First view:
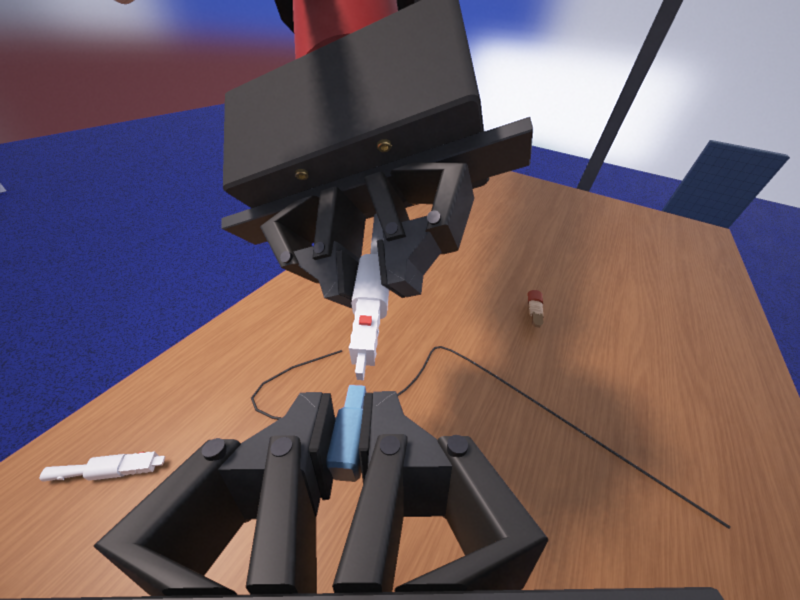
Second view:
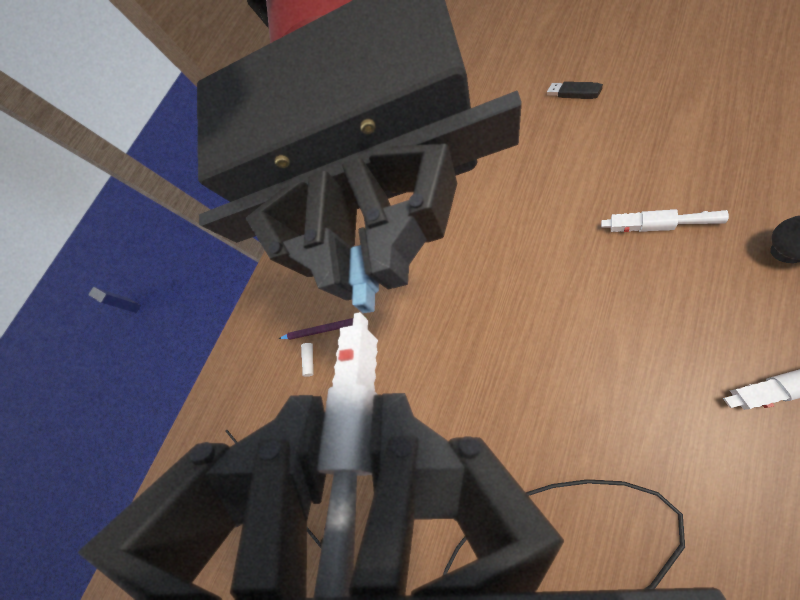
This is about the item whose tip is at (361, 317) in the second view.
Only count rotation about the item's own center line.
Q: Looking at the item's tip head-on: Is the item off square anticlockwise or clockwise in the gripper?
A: clockwise
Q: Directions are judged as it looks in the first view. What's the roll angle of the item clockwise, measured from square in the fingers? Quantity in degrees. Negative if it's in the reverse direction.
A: 22
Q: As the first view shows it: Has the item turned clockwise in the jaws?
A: yes
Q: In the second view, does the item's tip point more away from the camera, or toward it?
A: away
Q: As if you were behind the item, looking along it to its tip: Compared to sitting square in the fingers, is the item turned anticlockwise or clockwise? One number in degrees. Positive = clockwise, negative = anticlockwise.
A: -22
